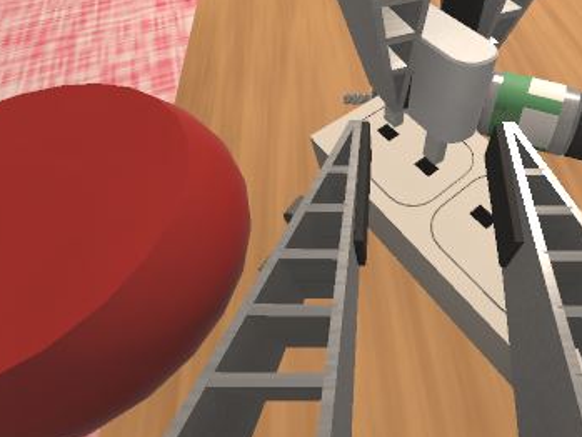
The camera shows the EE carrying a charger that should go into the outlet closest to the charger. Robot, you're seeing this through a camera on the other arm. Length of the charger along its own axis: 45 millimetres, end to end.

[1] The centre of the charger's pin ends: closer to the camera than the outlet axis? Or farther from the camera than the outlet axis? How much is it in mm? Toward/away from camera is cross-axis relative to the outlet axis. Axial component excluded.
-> 3 mm closer

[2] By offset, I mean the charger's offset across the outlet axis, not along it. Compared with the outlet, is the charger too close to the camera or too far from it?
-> Too close

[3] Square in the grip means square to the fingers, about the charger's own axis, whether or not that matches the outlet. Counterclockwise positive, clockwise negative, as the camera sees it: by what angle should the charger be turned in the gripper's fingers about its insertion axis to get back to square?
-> -9°

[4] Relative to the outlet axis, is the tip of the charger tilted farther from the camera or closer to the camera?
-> closer

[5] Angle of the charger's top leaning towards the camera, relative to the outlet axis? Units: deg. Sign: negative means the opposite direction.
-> -5

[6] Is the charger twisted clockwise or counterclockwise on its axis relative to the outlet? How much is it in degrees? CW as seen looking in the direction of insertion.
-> 2° clockwise
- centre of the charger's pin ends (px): (412, 139)
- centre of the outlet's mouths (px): (406, 148)
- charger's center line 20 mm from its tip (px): (418, 94)
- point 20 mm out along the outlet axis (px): (405, 111)
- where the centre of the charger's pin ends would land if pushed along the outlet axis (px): (412, 154)
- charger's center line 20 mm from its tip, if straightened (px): (411, 98)
